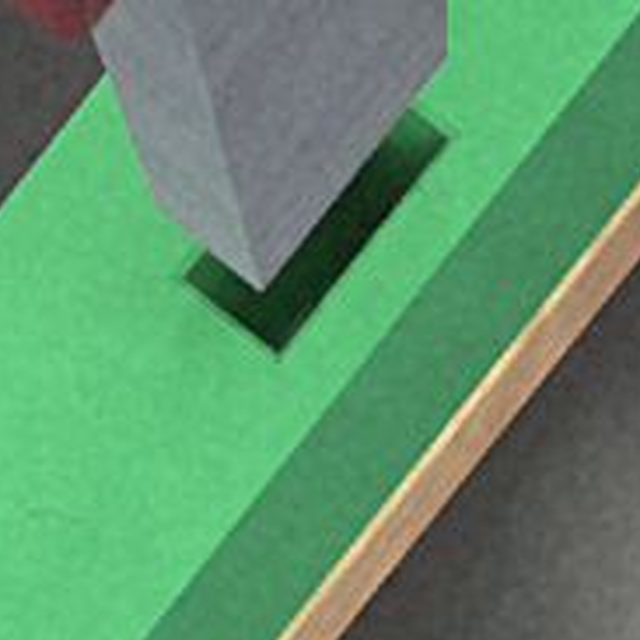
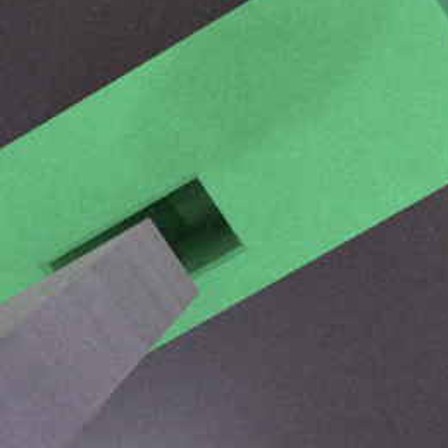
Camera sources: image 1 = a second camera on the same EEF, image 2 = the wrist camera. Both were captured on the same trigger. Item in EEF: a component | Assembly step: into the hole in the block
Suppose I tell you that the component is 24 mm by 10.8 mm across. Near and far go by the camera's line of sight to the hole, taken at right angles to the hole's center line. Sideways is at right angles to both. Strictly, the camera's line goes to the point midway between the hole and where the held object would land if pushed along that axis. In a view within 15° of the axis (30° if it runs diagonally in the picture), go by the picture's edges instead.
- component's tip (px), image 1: (302, 133)
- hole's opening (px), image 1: (315, 204)
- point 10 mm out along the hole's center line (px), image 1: (306, 150)
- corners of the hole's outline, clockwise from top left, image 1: (352, 56), (450, 134), (278, 352), (181, 274)
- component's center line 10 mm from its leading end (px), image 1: (290, 68)
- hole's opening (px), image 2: (142, 256)
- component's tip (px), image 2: (91, 302)
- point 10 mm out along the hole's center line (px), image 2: (105, 290)
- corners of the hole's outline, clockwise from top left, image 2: (44, 266), (194, 179), (240, 247), (92, 331)
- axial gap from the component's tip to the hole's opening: 13.2 mm
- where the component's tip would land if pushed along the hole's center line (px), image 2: (142, 256)
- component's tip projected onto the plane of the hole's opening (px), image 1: (314, 205)
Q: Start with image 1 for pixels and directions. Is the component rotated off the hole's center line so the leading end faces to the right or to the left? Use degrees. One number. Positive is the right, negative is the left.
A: 0.0
